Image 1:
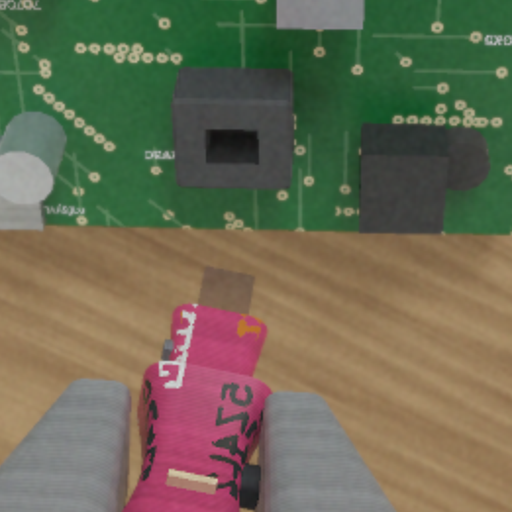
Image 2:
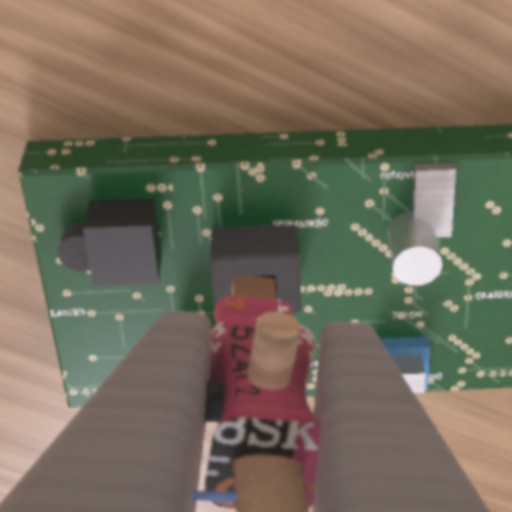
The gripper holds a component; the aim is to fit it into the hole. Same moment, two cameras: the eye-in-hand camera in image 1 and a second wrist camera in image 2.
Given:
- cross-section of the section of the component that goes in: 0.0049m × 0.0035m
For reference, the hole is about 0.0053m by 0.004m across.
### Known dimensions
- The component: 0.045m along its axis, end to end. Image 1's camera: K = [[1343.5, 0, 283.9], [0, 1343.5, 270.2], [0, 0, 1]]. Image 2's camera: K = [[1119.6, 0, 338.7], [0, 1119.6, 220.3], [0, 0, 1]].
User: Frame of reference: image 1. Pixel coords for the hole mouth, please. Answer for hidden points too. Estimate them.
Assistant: (231, 146)

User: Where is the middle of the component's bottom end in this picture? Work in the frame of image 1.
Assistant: (227, 282)

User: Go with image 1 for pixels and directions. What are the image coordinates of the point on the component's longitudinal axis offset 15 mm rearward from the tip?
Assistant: (205, 401)

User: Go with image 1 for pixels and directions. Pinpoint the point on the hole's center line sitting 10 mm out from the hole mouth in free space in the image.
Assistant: (223, 203)

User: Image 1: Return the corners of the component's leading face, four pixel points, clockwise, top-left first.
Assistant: (205, 264), (255, 275), (249, 299), (200, 289)

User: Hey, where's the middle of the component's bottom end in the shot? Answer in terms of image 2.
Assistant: (251, 288)

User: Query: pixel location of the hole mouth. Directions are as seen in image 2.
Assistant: (256, 287)

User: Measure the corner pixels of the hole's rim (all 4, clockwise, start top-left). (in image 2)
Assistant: (235, 276), (275, 274), (277, 297), (237, 299)

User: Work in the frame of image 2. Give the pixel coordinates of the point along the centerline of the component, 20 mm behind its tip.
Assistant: (260, 387)

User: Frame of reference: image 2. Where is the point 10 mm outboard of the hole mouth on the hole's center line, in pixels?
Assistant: (256, 337)

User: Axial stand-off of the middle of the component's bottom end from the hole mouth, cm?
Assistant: 1.1 cm

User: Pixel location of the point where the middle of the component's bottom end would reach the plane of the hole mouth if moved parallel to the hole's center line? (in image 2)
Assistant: (252, 234)

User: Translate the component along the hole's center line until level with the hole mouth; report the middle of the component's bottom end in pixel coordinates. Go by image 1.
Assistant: (235, 219)

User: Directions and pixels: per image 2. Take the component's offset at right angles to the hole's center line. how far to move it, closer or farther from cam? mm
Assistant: farther, 9 mm

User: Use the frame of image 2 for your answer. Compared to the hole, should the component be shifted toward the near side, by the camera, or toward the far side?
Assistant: Toward the far side, 9 mm.

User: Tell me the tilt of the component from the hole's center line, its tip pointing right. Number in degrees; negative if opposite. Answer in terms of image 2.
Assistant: -3

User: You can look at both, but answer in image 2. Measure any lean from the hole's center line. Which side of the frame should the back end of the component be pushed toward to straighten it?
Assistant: Left

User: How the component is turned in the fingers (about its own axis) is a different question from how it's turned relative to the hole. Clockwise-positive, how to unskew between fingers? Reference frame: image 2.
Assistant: -6°

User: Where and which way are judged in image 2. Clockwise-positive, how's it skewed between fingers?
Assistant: +6°

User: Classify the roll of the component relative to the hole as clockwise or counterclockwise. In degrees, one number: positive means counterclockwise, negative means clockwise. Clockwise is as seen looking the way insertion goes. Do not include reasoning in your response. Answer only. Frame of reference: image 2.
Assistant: -12

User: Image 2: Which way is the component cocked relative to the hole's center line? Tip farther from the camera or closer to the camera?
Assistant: Farther

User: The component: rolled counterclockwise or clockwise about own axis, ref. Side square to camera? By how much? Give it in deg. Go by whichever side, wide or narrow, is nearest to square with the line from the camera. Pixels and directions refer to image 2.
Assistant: 13° clockwise
